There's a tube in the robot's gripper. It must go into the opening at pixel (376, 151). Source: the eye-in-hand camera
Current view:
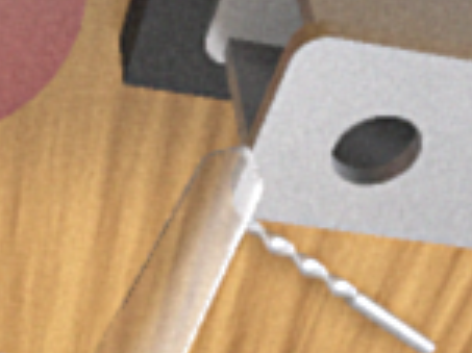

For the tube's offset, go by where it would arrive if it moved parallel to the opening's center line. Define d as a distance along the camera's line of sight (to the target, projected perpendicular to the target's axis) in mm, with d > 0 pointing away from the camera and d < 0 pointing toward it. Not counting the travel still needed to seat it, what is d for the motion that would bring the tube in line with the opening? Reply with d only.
8.5
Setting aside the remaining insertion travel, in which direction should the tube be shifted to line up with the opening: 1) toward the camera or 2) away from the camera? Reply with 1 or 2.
2
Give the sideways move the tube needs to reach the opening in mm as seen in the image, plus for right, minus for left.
+17.9 mm
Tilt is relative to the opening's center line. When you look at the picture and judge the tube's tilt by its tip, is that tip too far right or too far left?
The tip is too far right.
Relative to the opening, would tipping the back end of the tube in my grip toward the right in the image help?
Yes
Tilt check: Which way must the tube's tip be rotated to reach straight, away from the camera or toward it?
The tip must be rotated 19° toward the camera.
